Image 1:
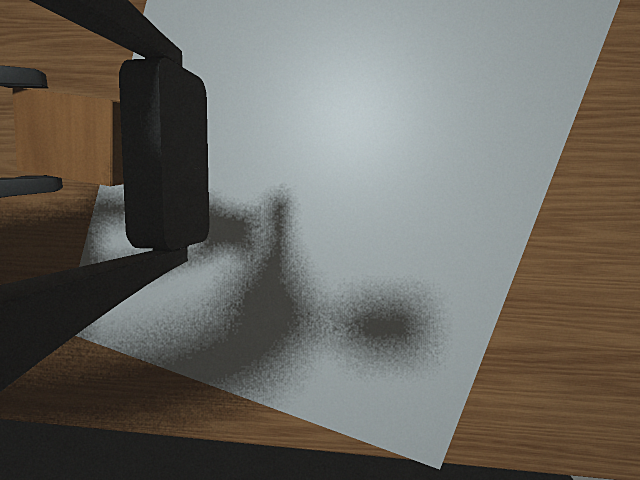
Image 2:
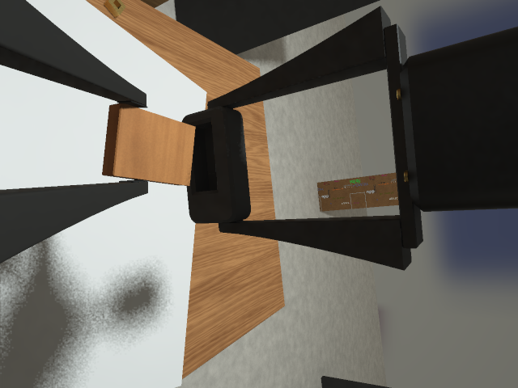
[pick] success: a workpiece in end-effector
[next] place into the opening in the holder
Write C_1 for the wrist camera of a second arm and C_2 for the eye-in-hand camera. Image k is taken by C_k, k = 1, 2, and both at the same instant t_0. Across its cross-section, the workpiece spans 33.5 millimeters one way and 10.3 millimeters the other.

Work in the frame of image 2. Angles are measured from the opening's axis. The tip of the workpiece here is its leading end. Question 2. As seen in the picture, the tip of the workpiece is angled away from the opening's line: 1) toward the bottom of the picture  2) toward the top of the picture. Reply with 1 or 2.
1
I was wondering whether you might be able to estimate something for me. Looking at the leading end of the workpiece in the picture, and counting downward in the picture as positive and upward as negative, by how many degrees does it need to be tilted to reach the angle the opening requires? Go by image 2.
-8°
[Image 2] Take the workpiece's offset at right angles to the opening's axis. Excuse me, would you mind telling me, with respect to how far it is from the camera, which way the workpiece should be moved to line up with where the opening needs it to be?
Farther from the camera
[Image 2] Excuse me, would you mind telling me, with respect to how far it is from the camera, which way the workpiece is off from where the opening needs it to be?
Too near the camera
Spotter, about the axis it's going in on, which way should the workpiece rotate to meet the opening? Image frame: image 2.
Counterclockwise
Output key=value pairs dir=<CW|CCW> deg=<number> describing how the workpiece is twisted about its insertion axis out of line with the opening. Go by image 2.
dir=CW deg=7
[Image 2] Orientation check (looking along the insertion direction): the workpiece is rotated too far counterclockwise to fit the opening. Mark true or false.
False
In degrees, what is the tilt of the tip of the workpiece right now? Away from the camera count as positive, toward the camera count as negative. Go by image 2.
-3°
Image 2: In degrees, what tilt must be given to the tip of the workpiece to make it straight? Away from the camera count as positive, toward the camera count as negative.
+3°
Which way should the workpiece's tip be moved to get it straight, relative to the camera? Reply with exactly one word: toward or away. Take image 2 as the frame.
away
